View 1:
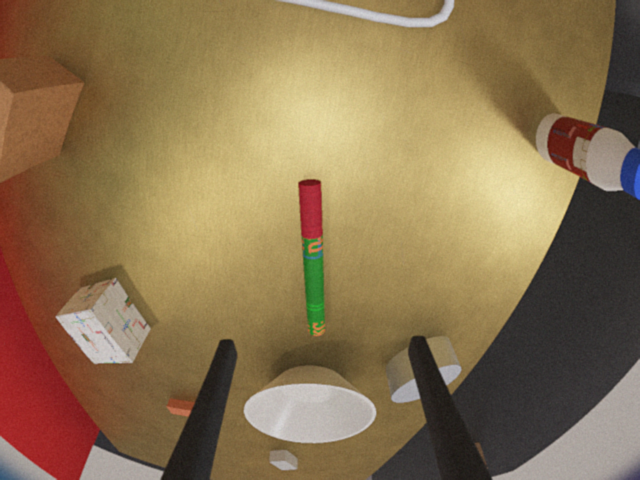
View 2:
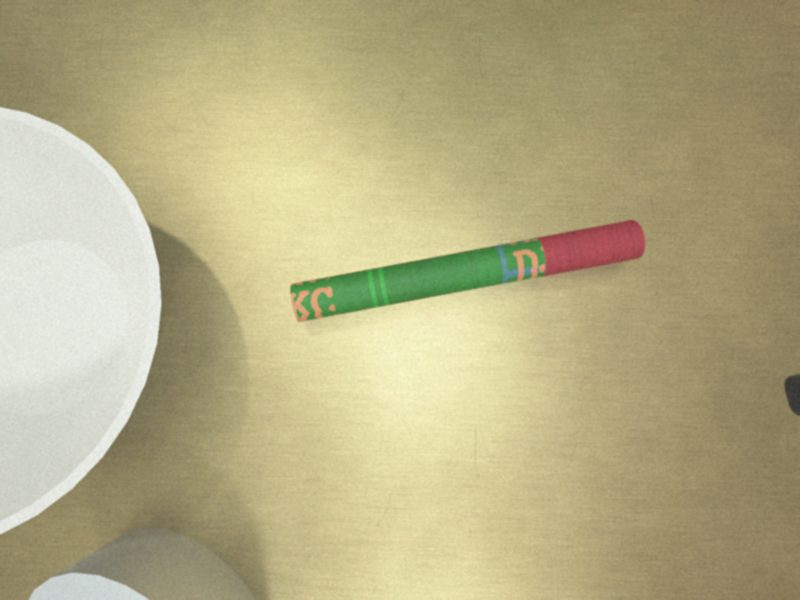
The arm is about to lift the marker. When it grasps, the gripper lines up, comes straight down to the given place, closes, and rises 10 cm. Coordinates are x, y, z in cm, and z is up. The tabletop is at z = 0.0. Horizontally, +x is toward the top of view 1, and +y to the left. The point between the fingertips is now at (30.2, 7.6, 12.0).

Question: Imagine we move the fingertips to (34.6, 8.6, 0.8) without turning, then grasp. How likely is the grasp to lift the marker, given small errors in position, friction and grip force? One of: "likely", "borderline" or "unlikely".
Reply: unlikely
